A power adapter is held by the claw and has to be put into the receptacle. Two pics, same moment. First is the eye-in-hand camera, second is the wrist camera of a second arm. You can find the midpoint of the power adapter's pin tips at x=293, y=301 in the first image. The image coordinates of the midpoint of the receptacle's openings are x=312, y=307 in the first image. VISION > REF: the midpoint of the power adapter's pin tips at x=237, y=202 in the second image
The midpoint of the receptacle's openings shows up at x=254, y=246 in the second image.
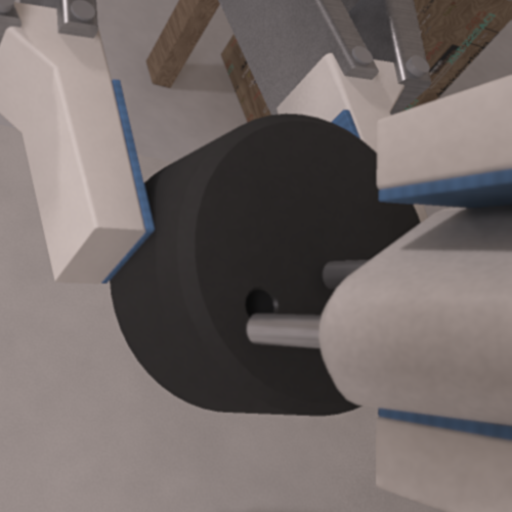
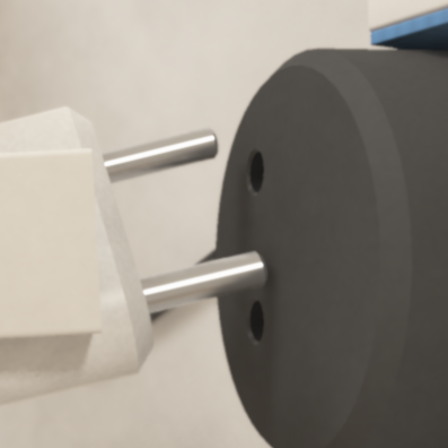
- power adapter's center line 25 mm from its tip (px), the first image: x=464, y=302
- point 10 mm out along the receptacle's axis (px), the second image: x=177, y=246
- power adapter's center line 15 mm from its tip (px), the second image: x=122, y=230
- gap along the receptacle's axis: 2.5 mm
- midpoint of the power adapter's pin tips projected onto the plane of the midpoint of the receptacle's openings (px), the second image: x=256, y=202
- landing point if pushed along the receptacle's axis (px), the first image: x=282, y=302
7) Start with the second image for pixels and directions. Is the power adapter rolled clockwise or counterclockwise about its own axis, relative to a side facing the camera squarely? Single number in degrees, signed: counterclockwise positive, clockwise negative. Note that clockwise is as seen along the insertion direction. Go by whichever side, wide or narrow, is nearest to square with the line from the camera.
27
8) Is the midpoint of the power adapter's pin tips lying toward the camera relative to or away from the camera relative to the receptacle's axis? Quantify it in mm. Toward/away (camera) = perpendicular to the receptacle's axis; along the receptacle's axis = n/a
toward, 0.3 mm
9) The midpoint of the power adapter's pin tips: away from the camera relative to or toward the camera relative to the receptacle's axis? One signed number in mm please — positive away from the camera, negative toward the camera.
-0.3
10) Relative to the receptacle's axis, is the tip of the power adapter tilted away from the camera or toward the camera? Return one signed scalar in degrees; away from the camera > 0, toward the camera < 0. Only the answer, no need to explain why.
-6
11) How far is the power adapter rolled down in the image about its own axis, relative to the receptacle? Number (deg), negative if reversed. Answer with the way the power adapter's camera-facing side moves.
-27
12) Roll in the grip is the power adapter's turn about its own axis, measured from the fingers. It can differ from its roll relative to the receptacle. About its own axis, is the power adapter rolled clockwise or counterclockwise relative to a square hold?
counterclockwise
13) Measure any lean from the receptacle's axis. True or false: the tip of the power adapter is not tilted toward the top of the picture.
False
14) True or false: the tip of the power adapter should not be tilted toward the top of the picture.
True
